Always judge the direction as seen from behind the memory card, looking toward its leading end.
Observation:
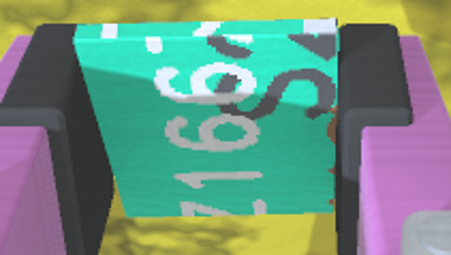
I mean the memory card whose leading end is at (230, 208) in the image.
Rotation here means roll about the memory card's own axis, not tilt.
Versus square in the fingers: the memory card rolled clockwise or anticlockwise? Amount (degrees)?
1° anticlockwise
